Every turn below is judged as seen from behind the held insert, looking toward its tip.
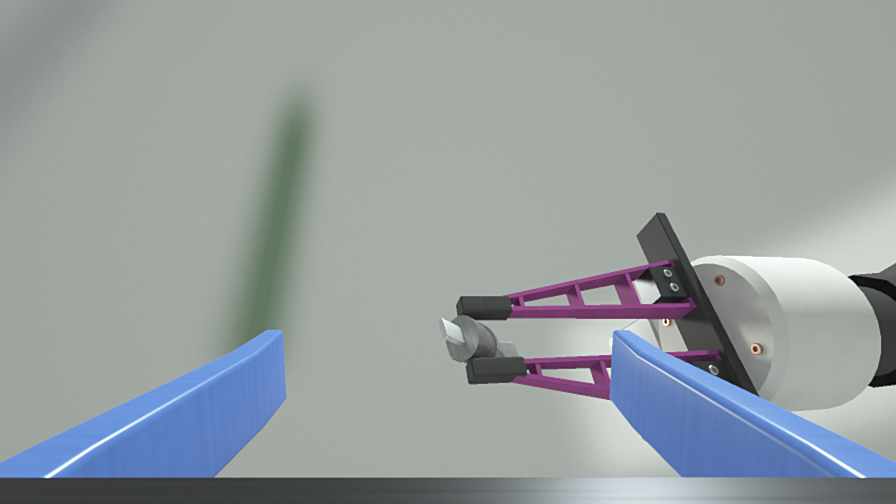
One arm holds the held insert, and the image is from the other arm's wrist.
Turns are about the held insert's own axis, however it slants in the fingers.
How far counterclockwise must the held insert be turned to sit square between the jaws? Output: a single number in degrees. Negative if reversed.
11
